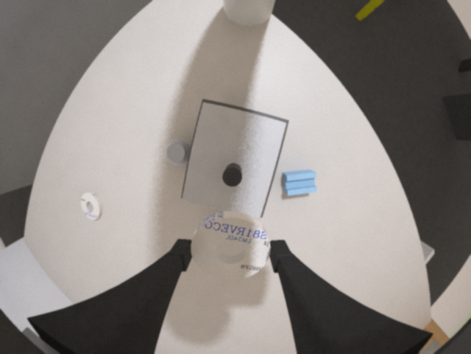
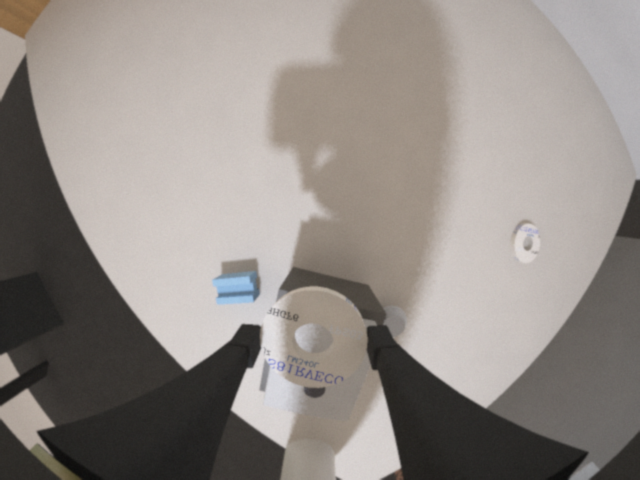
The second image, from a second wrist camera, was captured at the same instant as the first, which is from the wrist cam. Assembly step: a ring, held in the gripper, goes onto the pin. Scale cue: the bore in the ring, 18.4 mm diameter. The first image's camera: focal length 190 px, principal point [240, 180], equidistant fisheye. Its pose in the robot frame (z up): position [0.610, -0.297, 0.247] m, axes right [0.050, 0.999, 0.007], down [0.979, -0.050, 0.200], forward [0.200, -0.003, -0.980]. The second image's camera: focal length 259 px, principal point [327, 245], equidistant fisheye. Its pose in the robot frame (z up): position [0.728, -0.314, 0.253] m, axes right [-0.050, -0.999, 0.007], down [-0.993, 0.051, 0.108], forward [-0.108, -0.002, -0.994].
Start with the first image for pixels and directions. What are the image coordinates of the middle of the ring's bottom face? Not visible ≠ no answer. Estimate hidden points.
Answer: [230, 244]
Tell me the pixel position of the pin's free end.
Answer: [232, 177]
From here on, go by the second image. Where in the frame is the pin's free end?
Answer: [314, 390]
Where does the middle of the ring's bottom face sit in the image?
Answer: [314, 335]
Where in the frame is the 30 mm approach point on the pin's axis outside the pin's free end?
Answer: [312, 426]
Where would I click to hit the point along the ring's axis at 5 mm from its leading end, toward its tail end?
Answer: [313, 339]
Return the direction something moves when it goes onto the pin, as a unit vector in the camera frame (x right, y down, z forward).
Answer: [-0.01, -0.11, 0.99]
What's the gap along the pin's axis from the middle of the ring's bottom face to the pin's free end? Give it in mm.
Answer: 10.7 mm
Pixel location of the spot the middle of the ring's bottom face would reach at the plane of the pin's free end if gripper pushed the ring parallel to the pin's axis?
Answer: [315, 326]
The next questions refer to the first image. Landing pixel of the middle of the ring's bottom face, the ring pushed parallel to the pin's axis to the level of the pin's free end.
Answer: [231, 236]
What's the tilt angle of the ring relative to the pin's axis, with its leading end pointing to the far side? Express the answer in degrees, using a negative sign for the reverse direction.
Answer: -4
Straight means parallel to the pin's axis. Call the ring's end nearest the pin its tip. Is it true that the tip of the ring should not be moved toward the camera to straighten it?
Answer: Yes
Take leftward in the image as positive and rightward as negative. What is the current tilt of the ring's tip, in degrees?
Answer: 3°
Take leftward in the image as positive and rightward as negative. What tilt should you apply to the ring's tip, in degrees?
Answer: -3°
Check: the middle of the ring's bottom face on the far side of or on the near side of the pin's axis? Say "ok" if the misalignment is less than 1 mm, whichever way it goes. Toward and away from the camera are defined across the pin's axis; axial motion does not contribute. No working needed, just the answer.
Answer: far side
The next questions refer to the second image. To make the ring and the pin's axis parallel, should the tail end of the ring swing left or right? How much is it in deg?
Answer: right, 3 deg
